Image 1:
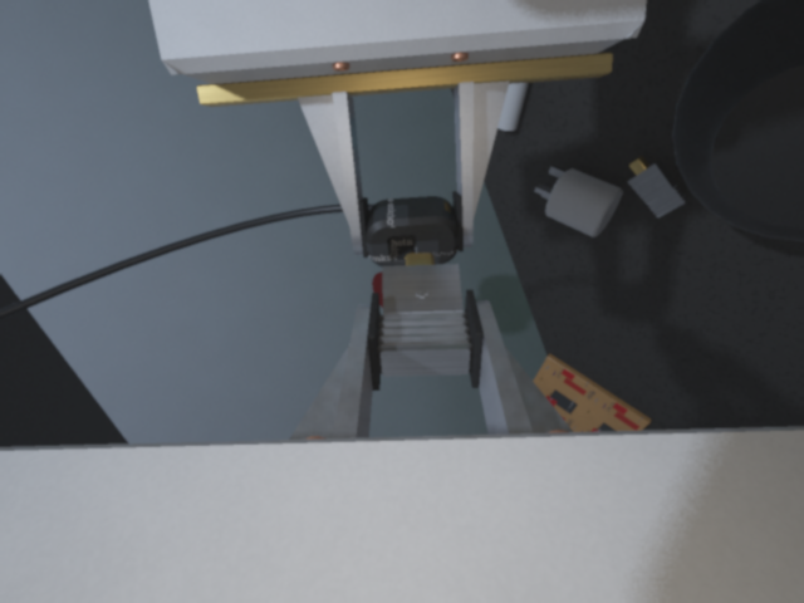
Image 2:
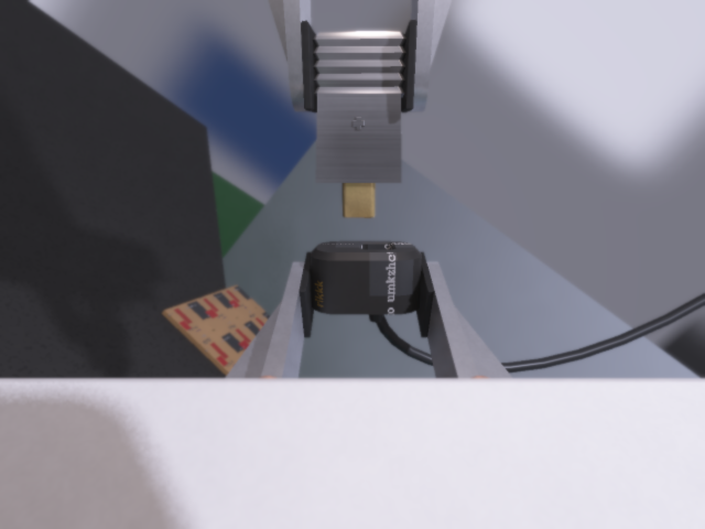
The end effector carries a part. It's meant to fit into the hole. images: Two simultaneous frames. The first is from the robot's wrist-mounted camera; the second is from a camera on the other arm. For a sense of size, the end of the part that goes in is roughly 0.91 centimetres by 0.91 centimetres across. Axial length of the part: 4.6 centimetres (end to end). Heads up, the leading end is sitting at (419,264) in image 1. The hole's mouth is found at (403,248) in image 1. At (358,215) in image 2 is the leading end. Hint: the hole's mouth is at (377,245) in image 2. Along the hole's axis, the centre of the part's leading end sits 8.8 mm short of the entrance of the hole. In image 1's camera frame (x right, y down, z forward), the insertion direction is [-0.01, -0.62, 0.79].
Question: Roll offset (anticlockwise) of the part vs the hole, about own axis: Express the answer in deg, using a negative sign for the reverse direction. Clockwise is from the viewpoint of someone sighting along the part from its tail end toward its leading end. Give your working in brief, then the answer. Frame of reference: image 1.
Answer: Across its leading end, its midline runs from (406,265) to (432,264)
Matched to the hole, that would run from (406,265) to (432,263)
So it's rolled about 2° clockwise
Final answer: -2
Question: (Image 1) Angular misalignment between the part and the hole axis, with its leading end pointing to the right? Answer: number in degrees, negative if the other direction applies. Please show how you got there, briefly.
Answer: Leading end at (419,264)
30 mm back along its center line: (423,322)
If it were straight, that would be at (423,325)
The difference has a component of 0.5 px to the left
At about 3.66 px/mm, that's 0.5 / 3.66 = 0.1 mm
Its tail end leans asin(0.1 / 30) = 0° that way
Final answer: 0
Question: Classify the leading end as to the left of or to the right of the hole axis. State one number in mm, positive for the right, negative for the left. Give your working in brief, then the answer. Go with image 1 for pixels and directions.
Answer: Leading end at (419,264), hole at (403,248)
Gap along the axis ≈ 8.8 mm
Pushed straight in, it lands at (418,250)
Its miss has a component of 15.6 px to the right
Scale that way ≈ 2.92 px/mm
Offset = 15.6 / 2.92 = 5.3 mm
Final answer: 5.3
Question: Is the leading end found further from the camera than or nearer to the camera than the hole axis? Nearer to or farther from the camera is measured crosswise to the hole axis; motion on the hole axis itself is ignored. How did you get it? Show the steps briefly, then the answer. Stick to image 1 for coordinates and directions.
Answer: Image 1: leading end at (419,264), hole at (403,248)
Image 2: leading end at (358,215), hole at (377,245)
Let g be the gap along the axis, d the offset away from image 1's camera, and s the offset to the right in image 1
s ≈ 5.3 mm
In image 1 it looks 5.2 mm out along the axis: 0.53 g + 0.85 d - 0.03 s = 5.2
In image 2 it looks 8.7 mm out along the axis: 0.98 g + 0.21 d - 0.01 s = 8.7
Solving: g = 8.7 mm, d = 0.8 mm
Final answer: Further
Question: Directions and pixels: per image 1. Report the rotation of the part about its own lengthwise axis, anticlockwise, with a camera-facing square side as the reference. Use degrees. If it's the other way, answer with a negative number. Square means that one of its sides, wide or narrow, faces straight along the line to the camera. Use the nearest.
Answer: -2
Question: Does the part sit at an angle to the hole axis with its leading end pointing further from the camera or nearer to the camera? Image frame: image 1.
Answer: Further
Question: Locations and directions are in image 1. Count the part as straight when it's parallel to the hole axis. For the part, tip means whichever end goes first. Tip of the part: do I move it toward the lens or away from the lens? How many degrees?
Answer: Toward the lens, 2°
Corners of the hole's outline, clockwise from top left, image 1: (388,237), (416,236), (417,259), (390,261)
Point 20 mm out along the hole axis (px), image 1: (403,283)
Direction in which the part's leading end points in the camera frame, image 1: [-0.01, -0.59, 0.81]
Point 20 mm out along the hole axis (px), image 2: (378,175)
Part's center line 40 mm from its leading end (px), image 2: (359,61)
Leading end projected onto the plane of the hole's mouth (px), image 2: (358,245)
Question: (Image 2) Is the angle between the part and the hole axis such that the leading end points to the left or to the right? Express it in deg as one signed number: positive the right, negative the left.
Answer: 0
